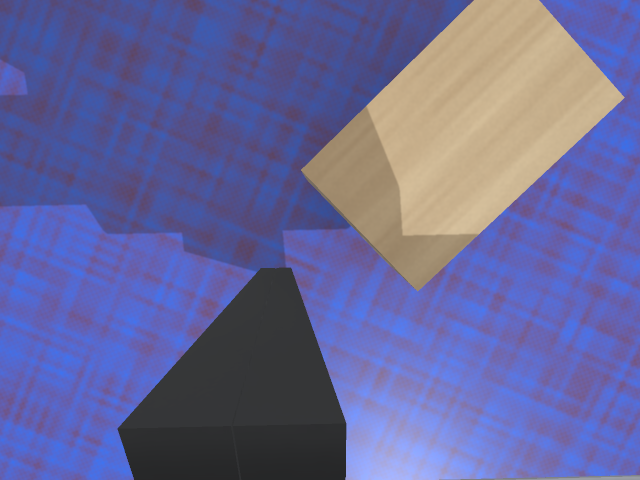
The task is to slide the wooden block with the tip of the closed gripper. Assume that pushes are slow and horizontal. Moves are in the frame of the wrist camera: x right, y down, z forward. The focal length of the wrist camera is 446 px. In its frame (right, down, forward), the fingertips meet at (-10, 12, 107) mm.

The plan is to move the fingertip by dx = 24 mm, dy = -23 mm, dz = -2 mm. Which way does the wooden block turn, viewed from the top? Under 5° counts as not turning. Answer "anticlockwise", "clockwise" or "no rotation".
no rotation

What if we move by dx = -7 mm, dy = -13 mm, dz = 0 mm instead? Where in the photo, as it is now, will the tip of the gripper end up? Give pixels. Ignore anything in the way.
(249, 237)
